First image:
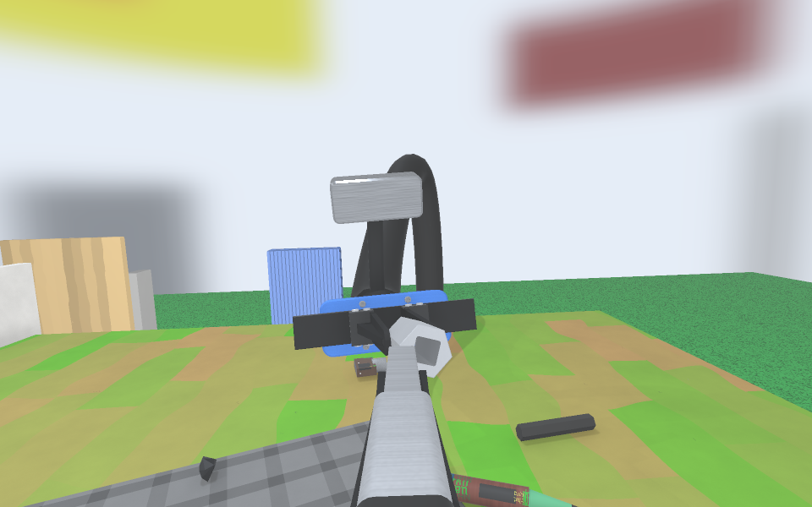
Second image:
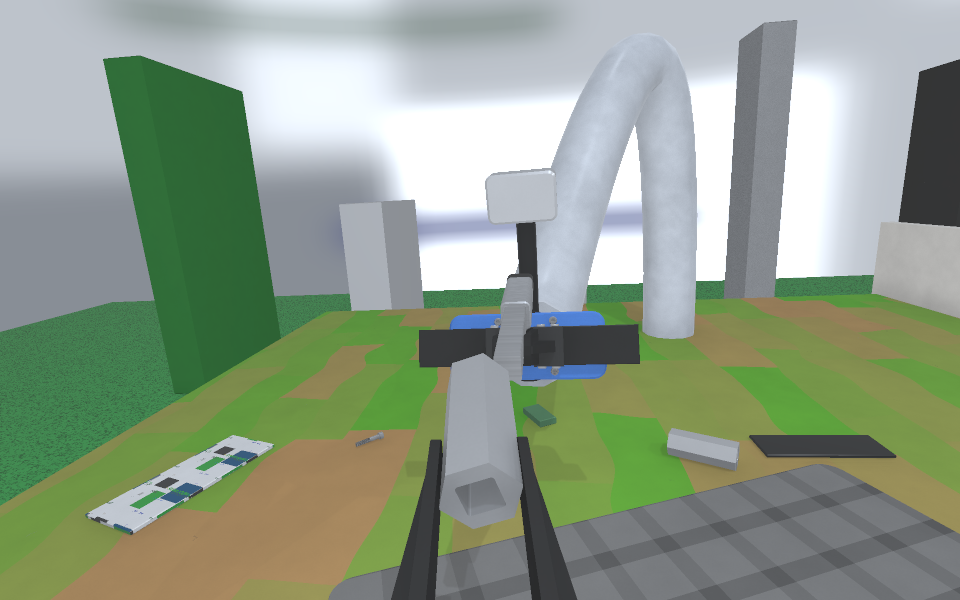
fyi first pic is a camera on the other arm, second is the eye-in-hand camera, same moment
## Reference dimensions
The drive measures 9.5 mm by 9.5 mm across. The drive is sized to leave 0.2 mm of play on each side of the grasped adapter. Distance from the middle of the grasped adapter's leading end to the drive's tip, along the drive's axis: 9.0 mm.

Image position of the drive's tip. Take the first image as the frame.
(402, 359)
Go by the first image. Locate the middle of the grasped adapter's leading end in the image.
(426, 351)
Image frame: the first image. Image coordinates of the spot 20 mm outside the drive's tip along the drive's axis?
(401, 345)
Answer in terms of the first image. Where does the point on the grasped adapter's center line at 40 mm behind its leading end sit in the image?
(409, 339)
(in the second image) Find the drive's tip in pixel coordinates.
(507, 368)
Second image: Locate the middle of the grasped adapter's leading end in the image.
(477, 380)
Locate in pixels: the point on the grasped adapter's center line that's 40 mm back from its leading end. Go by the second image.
(479, 467)
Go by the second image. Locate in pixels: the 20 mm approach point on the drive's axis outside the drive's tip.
(503, 397)
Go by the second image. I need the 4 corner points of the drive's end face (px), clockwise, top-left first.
(493, 356), (520, 355), (522, 380), (495, 380)
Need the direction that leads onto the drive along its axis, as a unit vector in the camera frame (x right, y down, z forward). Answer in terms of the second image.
[0.12, -0.33, 0.94]
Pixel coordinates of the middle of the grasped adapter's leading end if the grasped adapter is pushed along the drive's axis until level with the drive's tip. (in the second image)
(480, 368)
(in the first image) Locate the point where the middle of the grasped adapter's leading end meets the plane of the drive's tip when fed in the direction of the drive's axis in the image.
(427, 357)
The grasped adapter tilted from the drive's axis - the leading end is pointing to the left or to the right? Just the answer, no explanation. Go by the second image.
Left
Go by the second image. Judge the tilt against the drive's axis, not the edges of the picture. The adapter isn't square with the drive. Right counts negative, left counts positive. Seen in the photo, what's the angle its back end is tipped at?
-9°
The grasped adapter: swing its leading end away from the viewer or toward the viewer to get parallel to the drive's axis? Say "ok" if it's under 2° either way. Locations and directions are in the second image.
Away
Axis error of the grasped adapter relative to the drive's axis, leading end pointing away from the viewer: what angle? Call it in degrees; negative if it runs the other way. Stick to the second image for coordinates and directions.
-4
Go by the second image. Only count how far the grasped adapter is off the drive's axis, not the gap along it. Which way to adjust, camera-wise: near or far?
Near.
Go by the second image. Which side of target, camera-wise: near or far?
Far.
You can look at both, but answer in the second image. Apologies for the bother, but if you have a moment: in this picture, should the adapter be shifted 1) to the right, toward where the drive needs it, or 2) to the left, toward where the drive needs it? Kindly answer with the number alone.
1
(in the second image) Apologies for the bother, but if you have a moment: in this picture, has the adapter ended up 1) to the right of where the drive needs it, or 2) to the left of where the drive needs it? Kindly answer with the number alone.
2
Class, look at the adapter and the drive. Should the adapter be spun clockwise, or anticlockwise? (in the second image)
clockwise
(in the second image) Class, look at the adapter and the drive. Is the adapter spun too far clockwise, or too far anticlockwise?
anticlockwise
